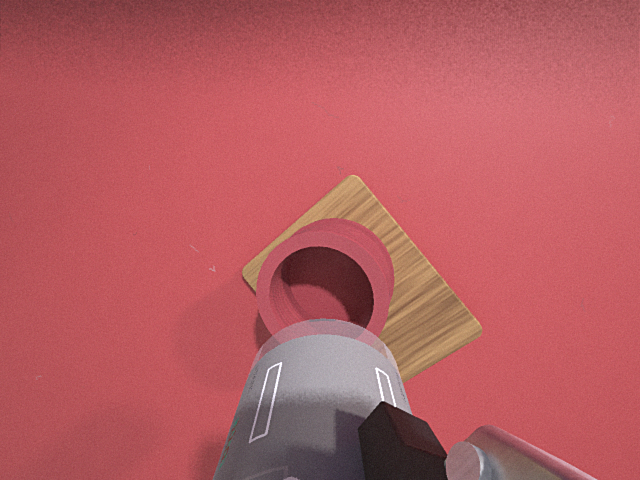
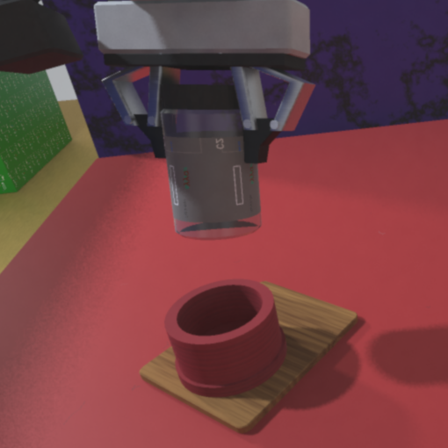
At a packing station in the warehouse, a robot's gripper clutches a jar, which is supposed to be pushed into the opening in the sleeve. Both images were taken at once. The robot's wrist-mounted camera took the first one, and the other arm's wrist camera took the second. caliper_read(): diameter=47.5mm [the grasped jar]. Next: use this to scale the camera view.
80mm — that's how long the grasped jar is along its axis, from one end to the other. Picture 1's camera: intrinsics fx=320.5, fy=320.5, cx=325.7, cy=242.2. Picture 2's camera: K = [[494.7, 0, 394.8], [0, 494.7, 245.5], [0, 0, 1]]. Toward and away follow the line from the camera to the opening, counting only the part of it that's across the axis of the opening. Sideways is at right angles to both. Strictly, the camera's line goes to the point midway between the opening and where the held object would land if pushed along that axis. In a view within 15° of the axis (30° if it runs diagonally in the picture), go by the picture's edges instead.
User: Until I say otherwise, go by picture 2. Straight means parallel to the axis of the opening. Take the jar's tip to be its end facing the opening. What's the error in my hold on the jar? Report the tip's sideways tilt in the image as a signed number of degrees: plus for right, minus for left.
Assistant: -8°

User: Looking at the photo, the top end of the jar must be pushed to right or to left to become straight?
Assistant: left

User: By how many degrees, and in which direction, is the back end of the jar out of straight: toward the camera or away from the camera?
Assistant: 11°, away from the camera

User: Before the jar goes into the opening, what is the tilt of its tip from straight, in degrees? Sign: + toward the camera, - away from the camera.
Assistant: +11°

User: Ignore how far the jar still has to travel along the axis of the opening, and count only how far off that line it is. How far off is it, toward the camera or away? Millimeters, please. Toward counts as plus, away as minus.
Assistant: -11.3 mm

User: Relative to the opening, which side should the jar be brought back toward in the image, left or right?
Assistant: Left
